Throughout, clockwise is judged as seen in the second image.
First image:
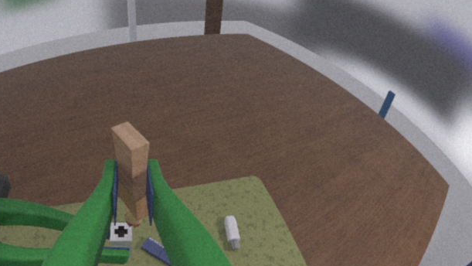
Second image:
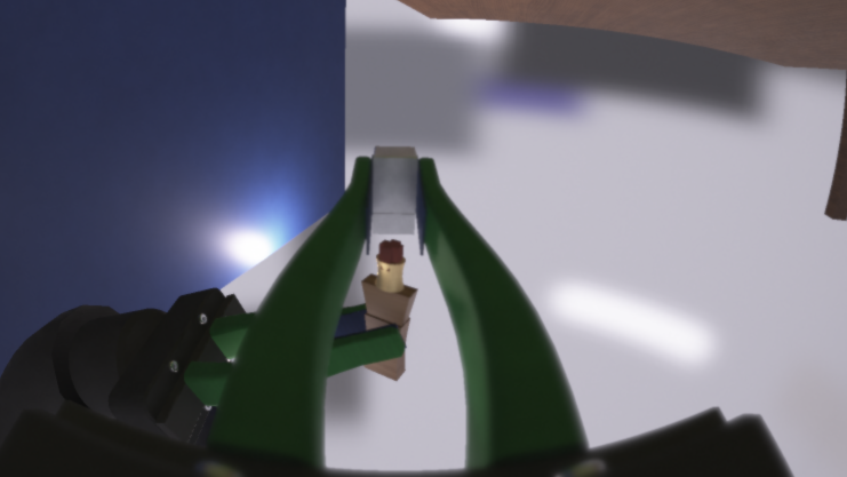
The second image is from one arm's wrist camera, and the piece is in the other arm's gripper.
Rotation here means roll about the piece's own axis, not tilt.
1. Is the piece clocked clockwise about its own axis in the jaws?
Yes

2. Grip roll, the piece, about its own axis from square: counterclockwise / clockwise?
Clockwise

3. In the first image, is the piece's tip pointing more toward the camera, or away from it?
Away
